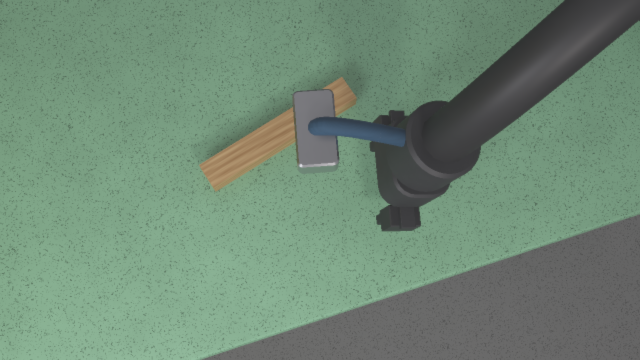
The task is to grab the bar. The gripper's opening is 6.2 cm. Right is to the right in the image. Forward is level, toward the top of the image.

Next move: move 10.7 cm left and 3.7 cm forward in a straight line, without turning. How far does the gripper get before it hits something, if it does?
All the way
